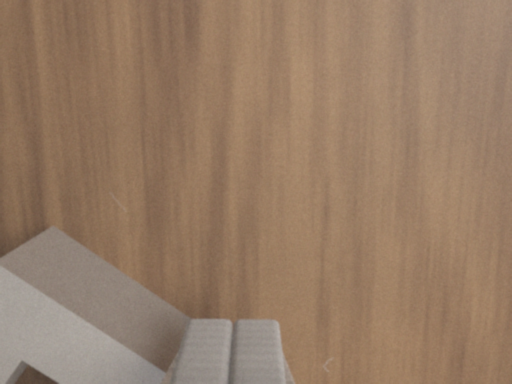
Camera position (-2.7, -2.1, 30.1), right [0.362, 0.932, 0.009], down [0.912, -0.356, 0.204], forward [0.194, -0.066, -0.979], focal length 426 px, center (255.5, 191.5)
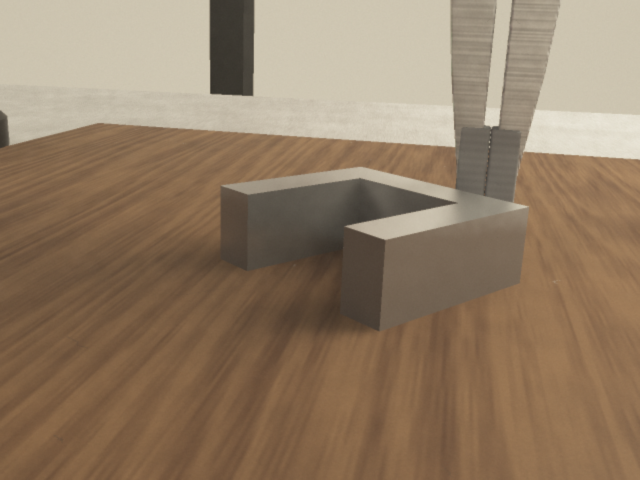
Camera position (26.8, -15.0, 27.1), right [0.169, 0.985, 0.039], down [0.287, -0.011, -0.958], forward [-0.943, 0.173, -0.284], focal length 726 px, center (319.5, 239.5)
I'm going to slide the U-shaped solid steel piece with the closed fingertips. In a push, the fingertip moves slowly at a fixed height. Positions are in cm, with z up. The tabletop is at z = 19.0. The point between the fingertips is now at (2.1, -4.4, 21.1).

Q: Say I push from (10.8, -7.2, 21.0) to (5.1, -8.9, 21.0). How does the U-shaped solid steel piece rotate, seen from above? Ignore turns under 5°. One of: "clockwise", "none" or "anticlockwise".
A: clockwise
